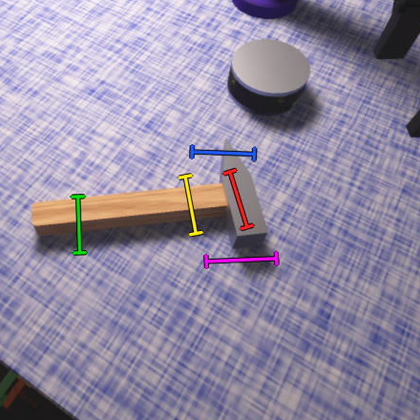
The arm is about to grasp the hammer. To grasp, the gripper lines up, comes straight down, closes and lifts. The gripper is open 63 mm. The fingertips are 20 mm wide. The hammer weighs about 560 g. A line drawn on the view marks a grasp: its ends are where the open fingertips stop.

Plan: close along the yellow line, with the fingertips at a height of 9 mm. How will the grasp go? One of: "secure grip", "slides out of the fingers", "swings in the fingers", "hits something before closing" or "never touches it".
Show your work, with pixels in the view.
Open fingertips: (185, 176) and (195, 233)
Way in: clear.
The fingers overlap it by 12 mm from their tips.
Width at the pads: 24 mm
Once gripped, the pads press on it head-on.
Weight: about 560 g
Center of mass: (227, 200), 35 mm horizontally from the middle of where it's gripped
The pads can hold that.
Answer: secure grip
